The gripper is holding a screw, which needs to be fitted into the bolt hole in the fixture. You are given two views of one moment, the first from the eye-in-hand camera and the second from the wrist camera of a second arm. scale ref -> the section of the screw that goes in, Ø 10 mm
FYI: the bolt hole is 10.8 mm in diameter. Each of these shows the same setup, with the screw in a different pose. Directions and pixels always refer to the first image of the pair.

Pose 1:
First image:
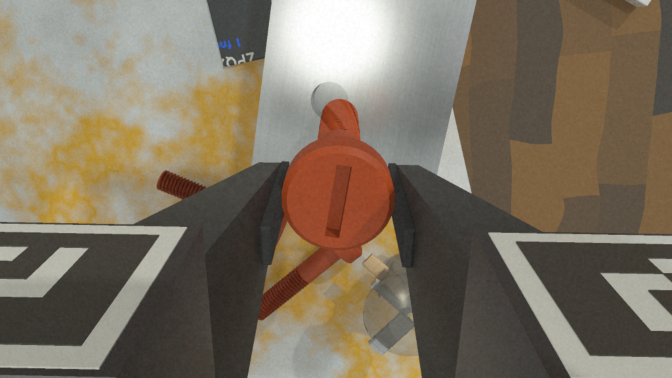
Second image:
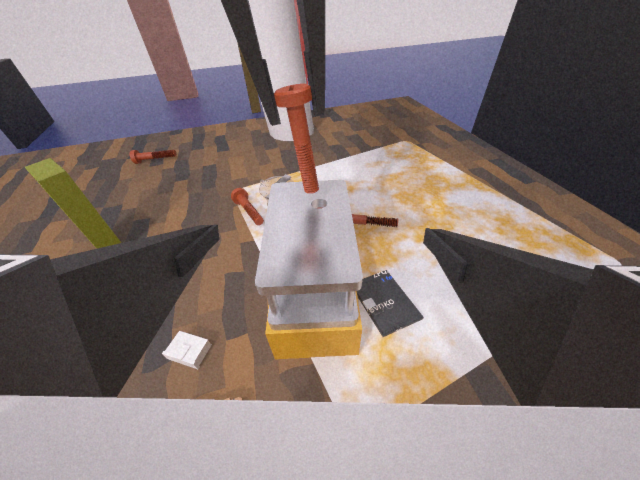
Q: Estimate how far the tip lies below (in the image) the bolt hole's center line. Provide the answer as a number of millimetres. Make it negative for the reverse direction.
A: 3
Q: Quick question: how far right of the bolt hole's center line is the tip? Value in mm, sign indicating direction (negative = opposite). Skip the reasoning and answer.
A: 4
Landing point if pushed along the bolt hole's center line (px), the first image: (342, 111)
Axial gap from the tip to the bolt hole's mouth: 9 mm

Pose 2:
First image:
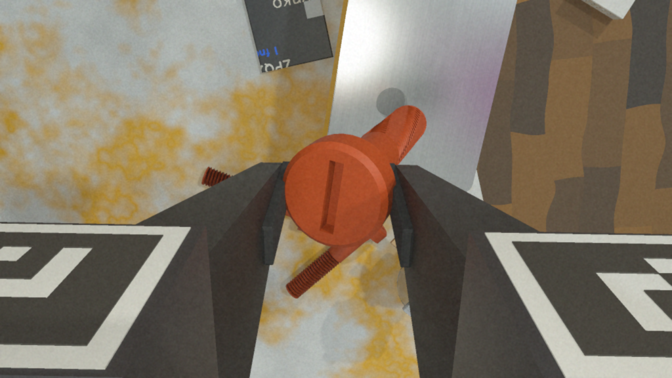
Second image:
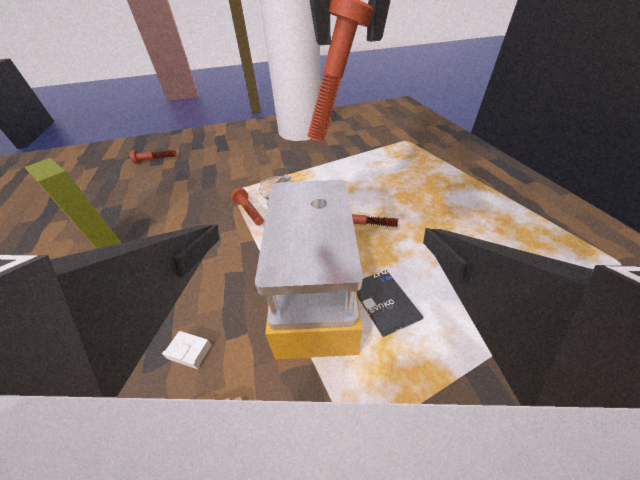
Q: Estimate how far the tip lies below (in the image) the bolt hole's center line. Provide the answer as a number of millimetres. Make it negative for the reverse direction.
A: 0
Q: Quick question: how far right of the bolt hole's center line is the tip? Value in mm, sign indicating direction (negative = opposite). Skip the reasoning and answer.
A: 0
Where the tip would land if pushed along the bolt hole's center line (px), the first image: (392, 102)
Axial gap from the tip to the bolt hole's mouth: 45 mm

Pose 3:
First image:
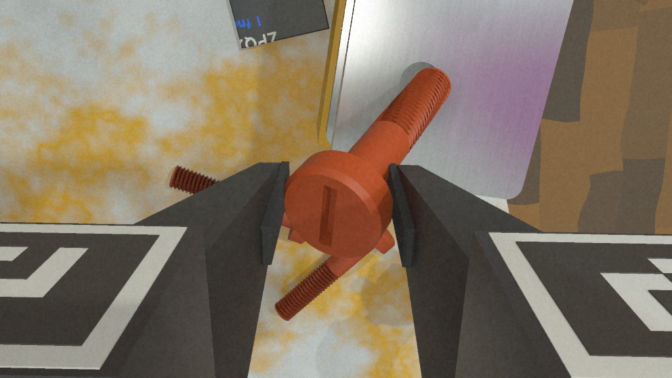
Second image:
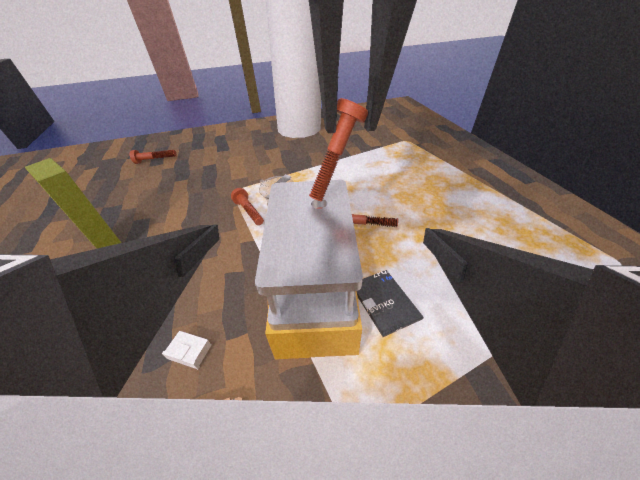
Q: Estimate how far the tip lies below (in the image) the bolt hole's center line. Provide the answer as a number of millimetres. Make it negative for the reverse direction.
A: 0
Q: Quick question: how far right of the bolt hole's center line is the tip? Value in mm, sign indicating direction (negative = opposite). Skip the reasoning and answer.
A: 2
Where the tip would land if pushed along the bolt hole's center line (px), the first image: (428, 83)
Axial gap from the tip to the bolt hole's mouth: 5 mm

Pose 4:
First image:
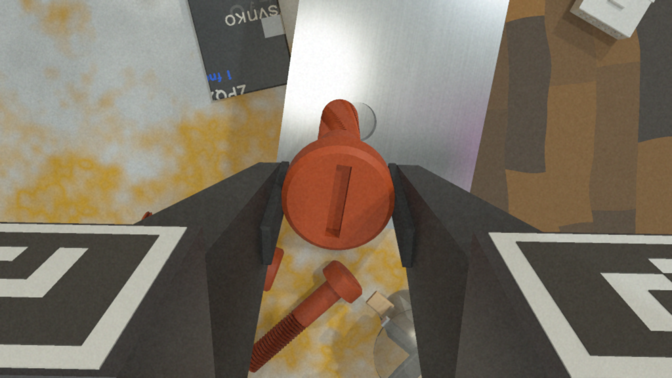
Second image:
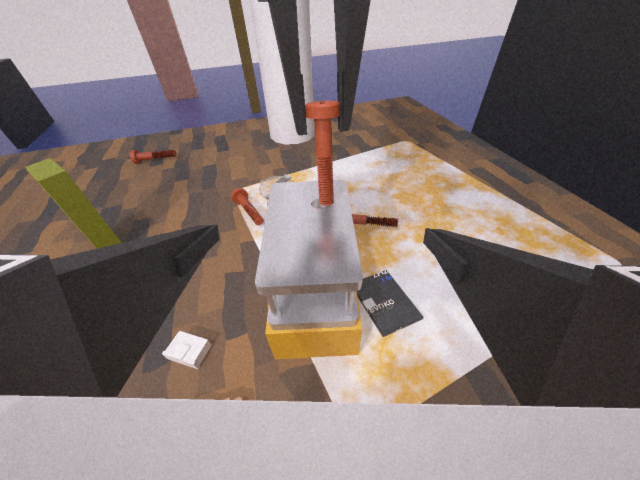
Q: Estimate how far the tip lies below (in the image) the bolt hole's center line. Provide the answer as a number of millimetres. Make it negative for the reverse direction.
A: -2
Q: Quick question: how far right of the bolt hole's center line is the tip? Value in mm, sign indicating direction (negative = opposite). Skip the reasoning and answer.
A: -5
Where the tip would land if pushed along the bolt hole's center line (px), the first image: (339, 116)
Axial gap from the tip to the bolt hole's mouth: 1 mm

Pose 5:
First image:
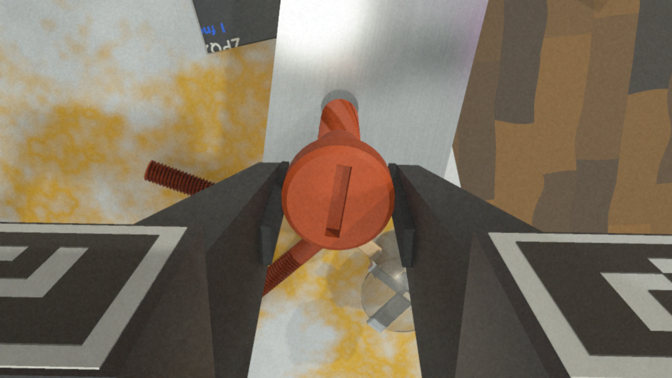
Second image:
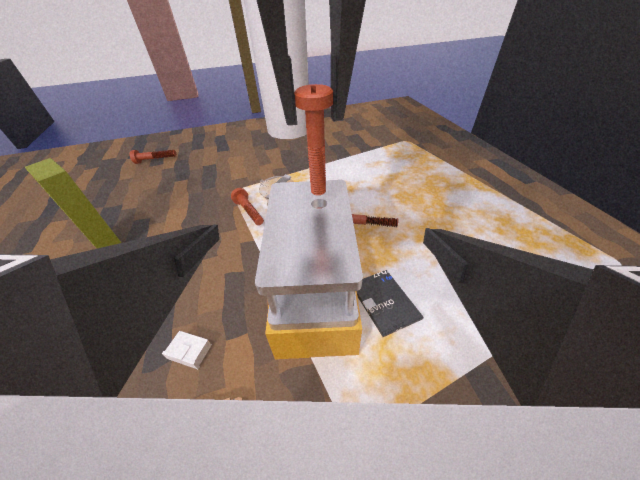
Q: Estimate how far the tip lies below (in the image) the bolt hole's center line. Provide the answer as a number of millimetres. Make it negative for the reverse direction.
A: 0
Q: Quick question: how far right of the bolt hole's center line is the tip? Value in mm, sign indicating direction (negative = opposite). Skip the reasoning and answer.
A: 0
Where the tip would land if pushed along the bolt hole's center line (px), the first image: (339, 108)
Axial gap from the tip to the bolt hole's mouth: 10 mm

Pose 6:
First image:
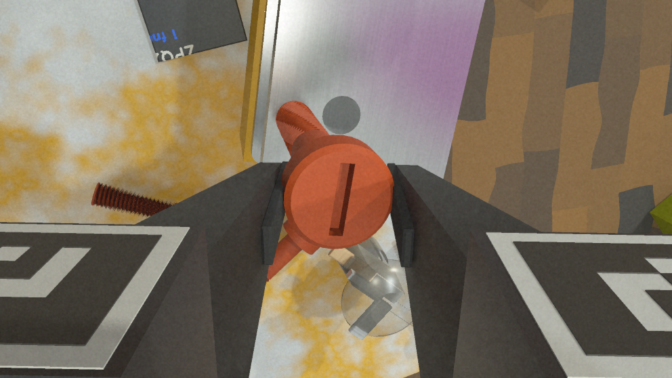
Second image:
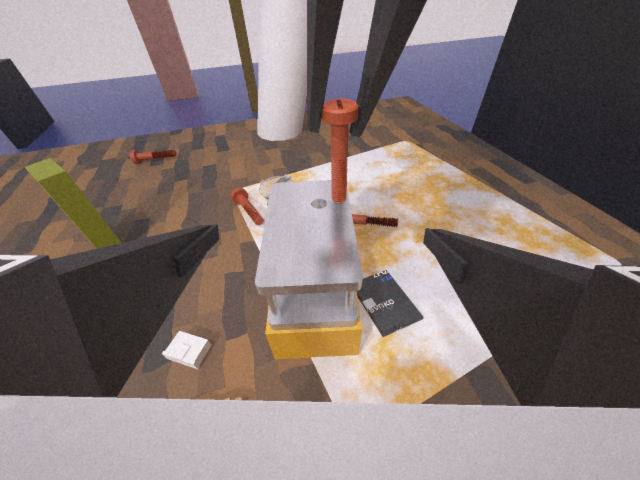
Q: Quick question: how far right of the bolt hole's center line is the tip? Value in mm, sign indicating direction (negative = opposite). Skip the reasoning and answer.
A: -13
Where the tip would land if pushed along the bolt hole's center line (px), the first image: (293, 116)
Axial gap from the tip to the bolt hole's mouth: 2 mm
